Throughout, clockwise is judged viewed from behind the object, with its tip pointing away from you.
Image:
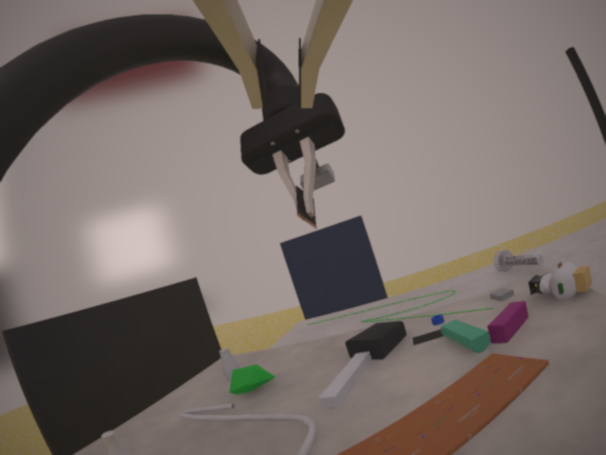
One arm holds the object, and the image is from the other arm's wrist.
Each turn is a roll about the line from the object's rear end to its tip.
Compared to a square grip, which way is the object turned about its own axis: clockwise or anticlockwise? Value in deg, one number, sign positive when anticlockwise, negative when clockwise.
-16
